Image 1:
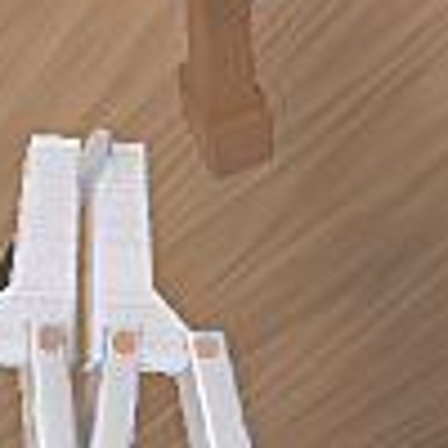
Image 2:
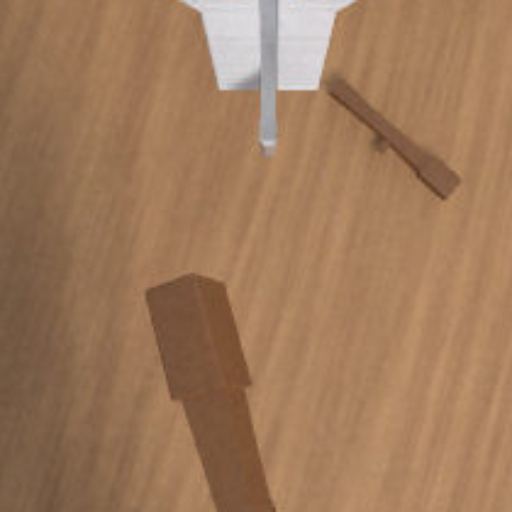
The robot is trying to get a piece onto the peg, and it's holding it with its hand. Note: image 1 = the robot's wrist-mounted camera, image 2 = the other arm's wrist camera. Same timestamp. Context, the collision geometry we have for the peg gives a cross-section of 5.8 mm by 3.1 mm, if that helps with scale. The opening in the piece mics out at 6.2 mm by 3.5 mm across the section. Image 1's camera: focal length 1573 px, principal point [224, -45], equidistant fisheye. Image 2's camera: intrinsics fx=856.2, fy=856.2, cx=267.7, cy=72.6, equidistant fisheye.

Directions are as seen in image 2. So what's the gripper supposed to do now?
Tilt the piece's back end 16 degrees left and 3 degrees closer to the camera, pivoting on its leading end. Turn it 23 degrees clockwise, as seen from its back end. Move the piece 14.5 mm right and 6.2 mm farther from the camera. Then slide it straight on.

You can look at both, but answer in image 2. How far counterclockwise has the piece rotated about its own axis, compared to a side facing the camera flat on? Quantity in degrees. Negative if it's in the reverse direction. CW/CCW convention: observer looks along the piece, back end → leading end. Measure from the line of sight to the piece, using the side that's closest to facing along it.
+24
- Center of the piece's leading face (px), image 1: [226, 137]
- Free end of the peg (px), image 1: [104, 141]
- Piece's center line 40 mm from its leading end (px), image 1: [219, 28]
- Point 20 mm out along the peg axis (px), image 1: [126, 106]
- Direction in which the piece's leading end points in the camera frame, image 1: [0.03, 0.47, 0.88]
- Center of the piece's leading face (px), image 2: [185, 286]
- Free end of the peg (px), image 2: [268, 151]
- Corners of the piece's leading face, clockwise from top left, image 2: [142, 290], [193, 272], [225, 282], [177, 299]
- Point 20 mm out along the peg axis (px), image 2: [268, 248]
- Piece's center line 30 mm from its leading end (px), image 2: [230, 456]
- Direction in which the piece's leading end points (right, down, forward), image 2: [-0.27, -0.85, 0.45]
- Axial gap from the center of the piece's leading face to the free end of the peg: 29.7 mm
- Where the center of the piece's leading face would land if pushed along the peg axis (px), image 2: [192, 134]
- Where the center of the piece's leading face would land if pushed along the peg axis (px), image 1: [184, 186]
